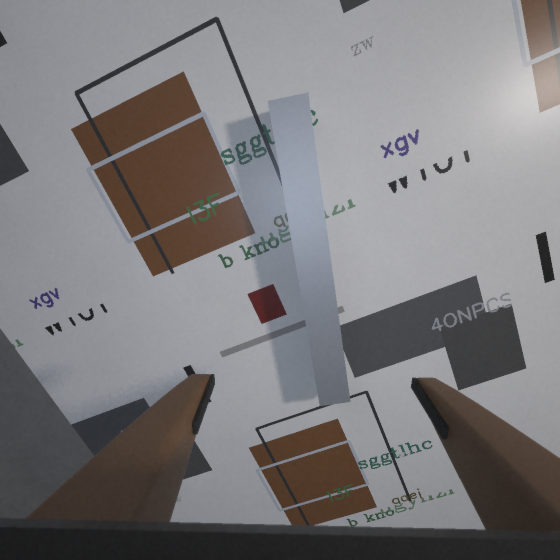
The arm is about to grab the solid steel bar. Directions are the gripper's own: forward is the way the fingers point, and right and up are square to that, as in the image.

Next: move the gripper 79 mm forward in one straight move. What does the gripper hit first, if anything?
Nothing

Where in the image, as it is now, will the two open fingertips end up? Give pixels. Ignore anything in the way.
(244, 298) and (359, 299)

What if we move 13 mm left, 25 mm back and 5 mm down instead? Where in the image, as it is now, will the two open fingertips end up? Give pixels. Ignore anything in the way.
(148, 447) and (395, 452)

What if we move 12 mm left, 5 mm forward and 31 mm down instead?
(191, 438) and (364, 442)

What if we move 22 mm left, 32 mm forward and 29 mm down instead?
(185, 391) and (328, 393)

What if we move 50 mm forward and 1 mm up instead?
(236, 316) and (373, 318)
